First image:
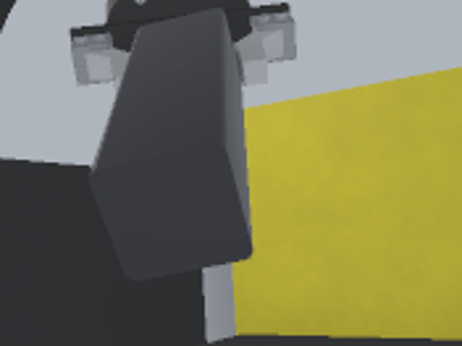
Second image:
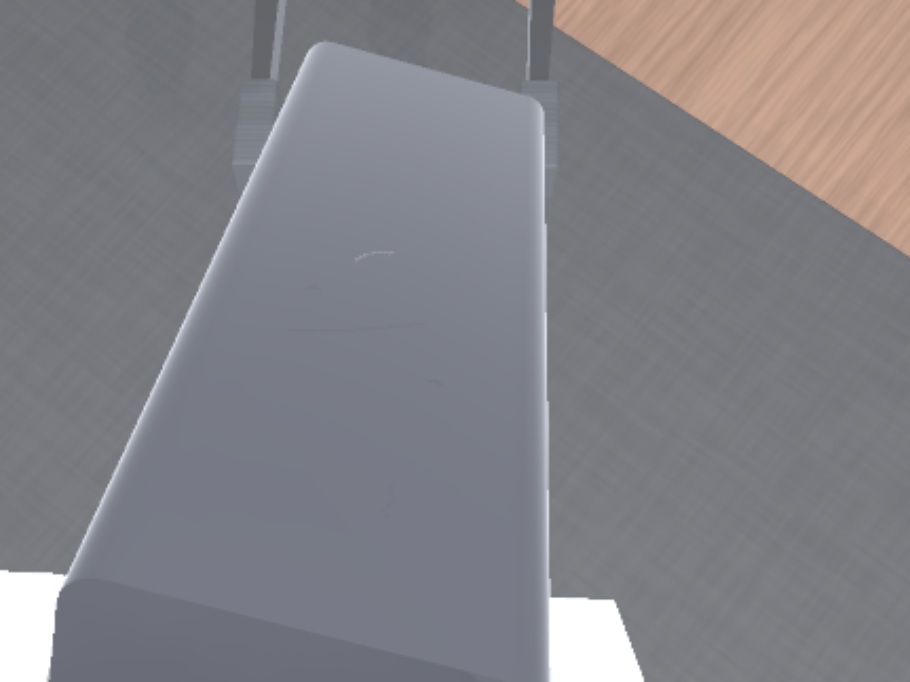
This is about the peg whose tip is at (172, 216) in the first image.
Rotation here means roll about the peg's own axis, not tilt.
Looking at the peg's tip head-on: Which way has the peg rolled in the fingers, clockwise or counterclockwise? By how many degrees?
9° counterclockwise
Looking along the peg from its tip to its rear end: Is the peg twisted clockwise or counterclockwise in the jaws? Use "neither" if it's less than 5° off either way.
Counterclockwise
